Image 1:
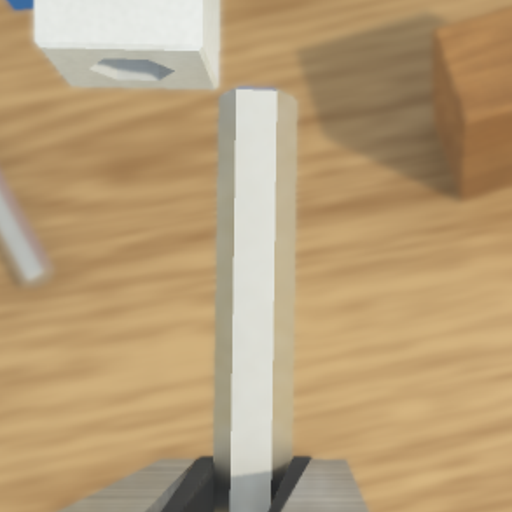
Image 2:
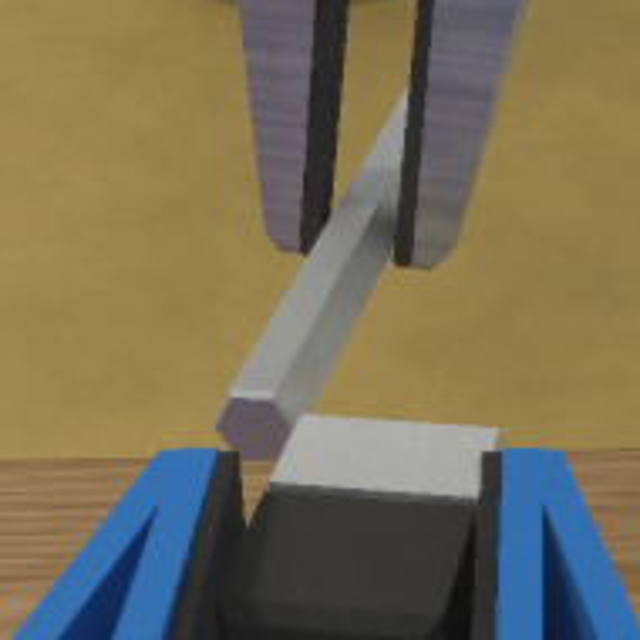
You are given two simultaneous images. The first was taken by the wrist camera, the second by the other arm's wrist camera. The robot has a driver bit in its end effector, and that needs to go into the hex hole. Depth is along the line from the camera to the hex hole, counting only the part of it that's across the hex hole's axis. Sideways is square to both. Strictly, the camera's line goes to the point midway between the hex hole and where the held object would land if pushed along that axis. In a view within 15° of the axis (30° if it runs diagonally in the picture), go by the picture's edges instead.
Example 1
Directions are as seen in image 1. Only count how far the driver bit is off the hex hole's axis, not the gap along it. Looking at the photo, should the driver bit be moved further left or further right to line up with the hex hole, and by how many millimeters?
Further left, 11.4 mm

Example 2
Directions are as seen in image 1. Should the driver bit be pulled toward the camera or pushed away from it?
pushed
